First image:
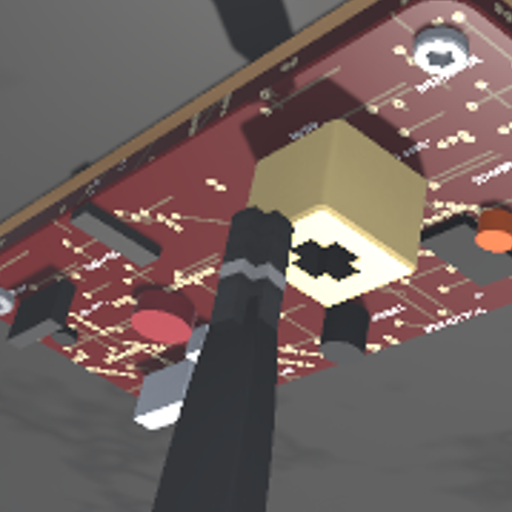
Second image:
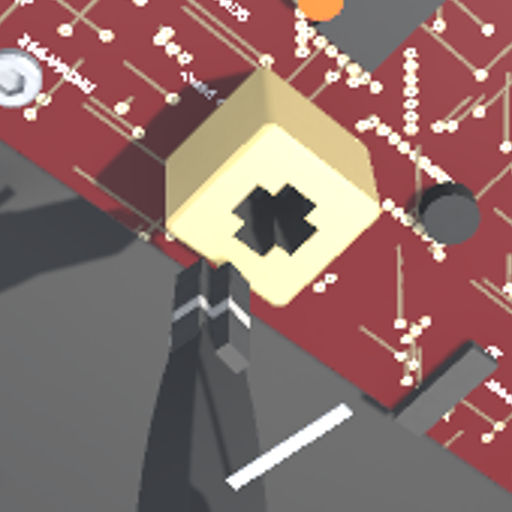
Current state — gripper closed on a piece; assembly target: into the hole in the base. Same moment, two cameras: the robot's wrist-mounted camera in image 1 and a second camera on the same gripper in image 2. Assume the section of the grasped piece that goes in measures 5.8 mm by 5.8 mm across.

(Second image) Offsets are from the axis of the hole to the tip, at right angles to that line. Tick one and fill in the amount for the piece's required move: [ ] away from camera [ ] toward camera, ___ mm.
Toward camera, 5.6 mm

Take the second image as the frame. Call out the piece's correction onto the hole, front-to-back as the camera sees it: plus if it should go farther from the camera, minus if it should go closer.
-5.6 mm

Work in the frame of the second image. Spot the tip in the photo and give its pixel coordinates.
(211, 286)

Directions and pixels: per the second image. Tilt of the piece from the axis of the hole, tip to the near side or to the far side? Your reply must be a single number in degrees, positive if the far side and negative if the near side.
2

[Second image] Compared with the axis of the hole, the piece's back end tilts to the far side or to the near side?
Near side

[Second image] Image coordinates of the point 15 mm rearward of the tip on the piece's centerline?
(208, 391)

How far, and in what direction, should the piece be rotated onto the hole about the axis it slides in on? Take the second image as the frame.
10 degrees counterclockwise

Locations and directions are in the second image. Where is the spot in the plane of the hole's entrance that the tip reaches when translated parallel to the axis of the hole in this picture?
(211, 284)

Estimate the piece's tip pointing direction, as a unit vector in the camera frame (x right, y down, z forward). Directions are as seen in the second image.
[-0.17, -0.47, 0.87]

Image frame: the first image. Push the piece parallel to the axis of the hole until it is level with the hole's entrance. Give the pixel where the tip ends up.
(263, 221)

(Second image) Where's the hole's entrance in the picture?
(275, 220)

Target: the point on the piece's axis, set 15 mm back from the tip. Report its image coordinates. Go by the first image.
(236, 360)

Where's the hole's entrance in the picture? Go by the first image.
(324, 260)

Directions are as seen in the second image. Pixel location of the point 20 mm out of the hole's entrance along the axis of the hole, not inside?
(291, 365)

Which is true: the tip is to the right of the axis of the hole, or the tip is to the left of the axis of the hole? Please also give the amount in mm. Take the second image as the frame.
5.5 mm left

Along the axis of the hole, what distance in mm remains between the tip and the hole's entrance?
0.3 mm

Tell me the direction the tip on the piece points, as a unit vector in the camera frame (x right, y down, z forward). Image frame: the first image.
[0.21, -0.73, 0.65]

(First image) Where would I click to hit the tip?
(263, 223)

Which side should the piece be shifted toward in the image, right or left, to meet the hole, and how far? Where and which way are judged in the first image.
Right, 6.4 mm

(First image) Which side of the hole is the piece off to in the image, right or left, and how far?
Left, 6.4 mm
